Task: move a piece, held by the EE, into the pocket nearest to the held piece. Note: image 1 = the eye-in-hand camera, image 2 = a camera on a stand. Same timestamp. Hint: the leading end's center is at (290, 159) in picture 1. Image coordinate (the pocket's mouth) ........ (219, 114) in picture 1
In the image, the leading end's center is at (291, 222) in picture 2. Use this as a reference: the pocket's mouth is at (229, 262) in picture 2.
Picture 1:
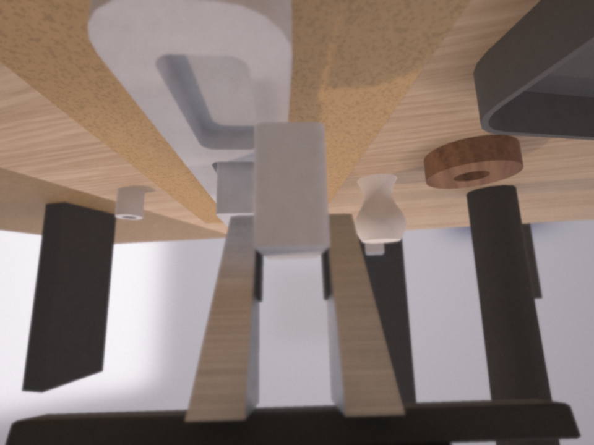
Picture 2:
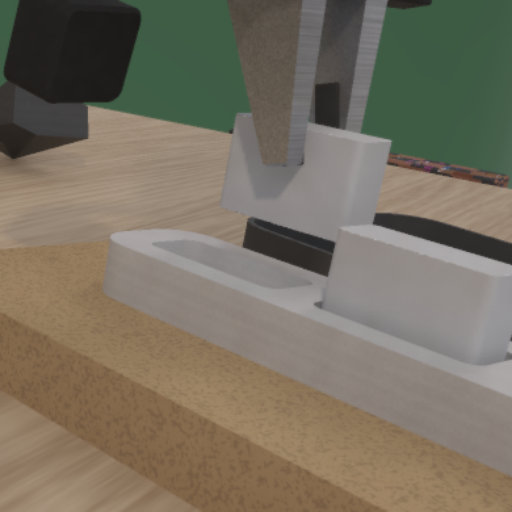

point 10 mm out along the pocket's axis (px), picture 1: (218, 150)
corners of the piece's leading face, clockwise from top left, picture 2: (215, 206), (249, 203), (372, 239), (340, 243)
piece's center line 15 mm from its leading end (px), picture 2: (303, 167)
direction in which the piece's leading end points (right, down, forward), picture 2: [-0.11, 0.94, 0.31]
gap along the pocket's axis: 10.9 mm
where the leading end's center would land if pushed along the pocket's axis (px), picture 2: (283, 261)
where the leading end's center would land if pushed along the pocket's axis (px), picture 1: (289, 121)

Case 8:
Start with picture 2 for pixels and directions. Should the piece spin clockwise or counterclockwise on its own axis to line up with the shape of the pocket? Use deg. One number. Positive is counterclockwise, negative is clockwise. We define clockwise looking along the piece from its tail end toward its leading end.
-3.0

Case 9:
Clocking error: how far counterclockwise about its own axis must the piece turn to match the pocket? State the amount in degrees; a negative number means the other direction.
-3.0

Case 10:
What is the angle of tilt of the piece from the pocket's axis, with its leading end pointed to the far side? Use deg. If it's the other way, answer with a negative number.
0.0

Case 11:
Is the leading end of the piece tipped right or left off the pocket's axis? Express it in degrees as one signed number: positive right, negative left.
0.0

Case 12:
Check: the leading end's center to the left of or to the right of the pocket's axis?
right

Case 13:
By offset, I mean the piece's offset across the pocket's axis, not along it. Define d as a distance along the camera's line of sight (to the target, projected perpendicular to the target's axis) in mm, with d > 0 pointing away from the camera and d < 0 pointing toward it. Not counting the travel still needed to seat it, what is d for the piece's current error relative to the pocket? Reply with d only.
12.7
